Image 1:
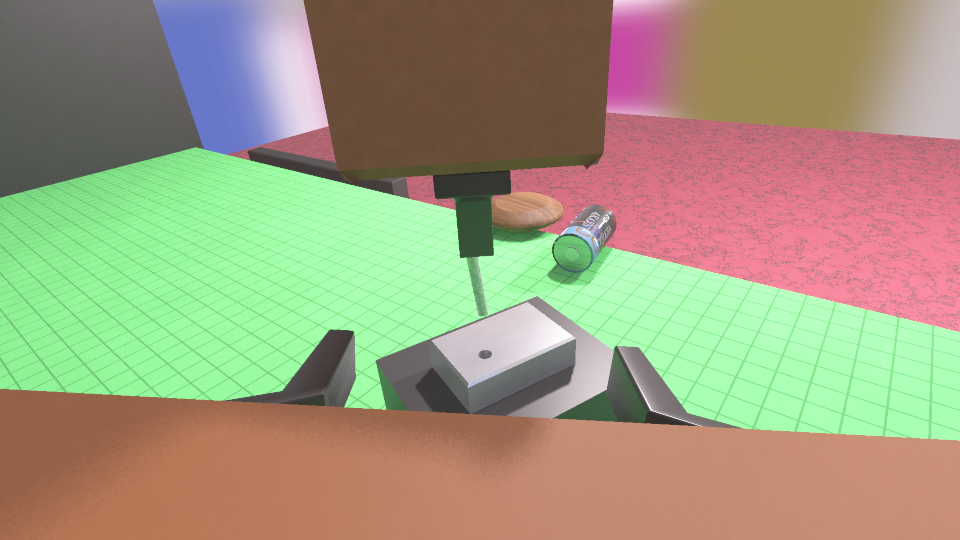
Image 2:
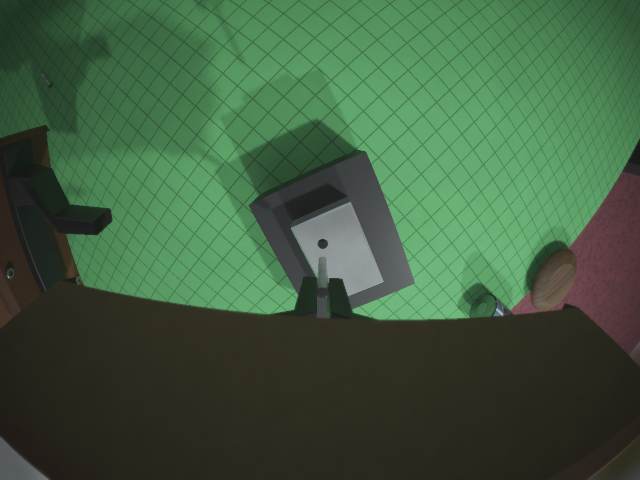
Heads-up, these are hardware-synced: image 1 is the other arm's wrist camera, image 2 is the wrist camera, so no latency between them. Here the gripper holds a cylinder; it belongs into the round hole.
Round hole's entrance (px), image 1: [485, 354]
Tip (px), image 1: [483, 313]
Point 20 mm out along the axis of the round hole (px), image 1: [481, 317]
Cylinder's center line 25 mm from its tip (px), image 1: [472, 262]
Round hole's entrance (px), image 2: [322, 243]
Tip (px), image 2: [322, 260]
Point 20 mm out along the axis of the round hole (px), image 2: [323, 257]
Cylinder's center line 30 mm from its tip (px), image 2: [322, 284]
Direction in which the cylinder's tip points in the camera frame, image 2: [0.01, -0.26, 0.97]
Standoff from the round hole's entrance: 21.9 mm
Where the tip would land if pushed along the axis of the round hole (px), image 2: [322, 244]
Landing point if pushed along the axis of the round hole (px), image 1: [486, 354]
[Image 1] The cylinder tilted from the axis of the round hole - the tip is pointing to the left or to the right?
Right
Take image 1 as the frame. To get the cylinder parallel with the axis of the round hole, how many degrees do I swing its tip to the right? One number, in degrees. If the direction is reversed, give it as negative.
-5.5
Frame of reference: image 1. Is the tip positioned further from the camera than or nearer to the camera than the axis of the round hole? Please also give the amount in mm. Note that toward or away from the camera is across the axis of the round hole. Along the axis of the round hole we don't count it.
Nearer, 0.2 mm
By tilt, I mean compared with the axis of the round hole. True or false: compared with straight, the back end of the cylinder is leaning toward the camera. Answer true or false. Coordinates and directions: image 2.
true
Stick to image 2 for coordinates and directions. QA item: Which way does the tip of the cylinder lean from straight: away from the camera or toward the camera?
The tip leans 5.6° away from the camera.
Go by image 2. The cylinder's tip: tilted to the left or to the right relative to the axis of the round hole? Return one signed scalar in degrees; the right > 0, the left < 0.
0.7
